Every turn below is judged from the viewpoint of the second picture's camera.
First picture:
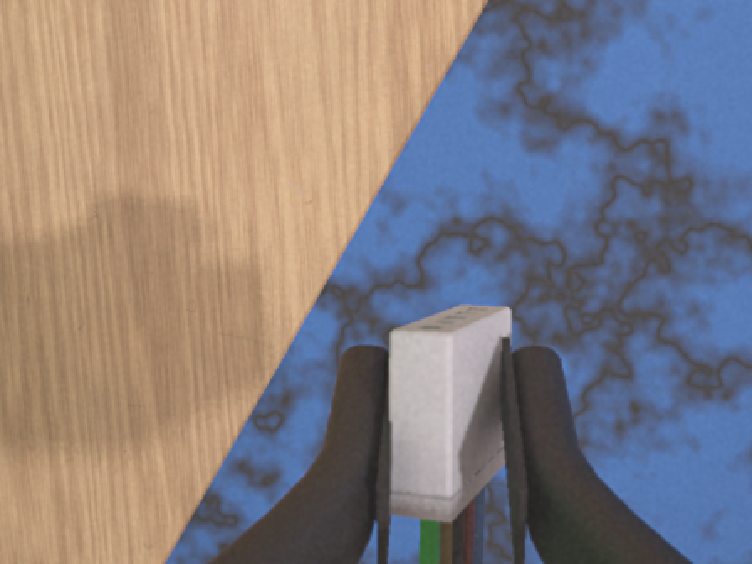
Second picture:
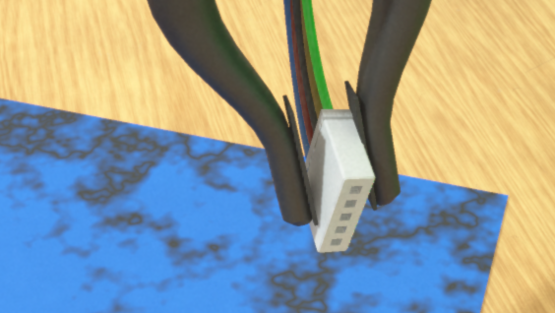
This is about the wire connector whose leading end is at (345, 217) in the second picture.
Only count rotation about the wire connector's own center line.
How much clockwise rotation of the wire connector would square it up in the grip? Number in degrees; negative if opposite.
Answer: -18
